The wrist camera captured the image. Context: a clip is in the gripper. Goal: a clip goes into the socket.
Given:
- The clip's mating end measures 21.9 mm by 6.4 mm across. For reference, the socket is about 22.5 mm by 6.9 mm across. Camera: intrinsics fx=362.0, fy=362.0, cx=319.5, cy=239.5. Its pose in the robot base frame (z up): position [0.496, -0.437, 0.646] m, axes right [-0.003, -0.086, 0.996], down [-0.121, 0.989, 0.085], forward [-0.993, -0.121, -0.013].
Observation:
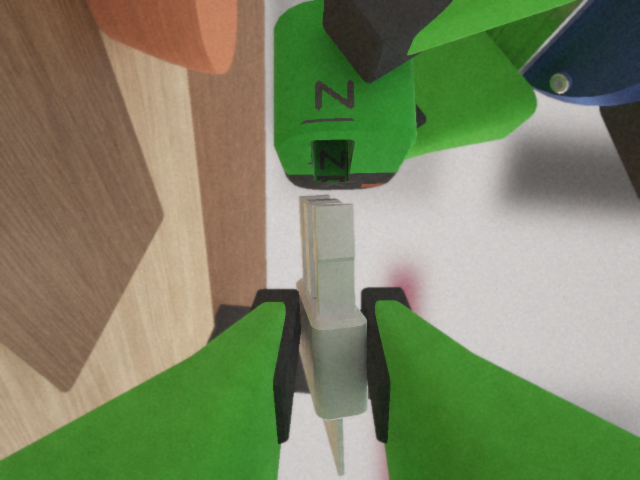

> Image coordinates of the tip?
(322, 199)
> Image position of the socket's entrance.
(331, 164)
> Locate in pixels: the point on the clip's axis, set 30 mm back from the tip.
(328, 349)
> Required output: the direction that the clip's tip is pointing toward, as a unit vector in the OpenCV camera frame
[-0.04, -0.98, -0.21]
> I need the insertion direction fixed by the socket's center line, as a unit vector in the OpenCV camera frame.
[-0.02, -0.99, 0.12]
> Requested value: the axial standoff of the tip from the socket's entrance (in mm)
6 mm
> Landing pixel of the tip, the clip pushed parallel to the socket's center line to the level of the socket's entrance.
(321, 169)
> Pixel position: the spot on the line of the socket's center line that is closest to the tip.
(332, 196)
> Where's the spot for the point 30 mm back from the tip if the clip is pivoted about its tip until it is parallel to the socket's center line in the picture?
(325, 369)
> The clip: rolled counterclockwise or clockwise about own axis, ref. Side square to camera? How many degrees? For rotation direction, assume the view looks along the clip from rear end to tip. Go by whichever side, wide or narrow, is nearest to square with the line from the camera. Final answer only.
clockwise, 10.6 degrees
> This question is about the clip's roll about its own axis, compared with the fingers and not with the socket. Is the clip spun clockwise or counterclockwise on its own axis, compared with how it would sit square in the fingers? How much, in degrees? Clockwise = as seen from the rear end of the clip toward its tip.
clockwise, 11.6 degrees
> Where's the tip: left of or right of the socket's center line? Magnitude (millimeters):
left, 2 mm
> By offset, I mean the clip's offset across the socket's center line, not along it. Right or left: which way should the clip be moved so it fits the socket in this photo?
right
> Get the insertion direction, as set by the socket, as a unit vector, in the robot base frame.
[0.00, -0.99, -0.10]
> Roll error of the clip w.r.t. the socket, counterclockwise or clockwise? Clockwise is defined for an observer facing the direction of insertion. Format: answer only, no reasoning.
clockwise
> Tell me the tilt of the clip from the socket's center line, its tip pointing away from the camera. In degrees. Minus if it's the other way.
-19.2
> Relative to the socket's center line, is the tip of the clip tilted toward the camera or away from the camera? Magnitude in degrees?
toward, 19.2 degrees
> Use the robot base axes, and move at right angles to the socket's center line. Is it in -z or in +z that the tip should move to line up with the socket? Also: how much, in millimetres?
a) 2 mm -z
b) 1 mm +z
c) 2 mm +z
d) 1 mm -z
c
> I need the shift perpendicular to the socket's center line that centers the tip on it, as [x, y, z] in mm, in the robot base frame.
[2.4, -0.2, 1.7]
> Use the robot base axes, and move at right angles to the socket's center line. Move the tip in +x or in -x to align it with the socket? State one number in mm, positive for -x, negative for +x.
-2
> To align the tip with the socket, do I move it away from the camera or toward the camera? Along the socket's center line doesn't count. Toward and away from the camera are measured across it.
toward
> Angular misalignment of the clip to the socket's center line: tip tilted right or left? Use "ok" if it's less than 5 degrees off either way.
ok
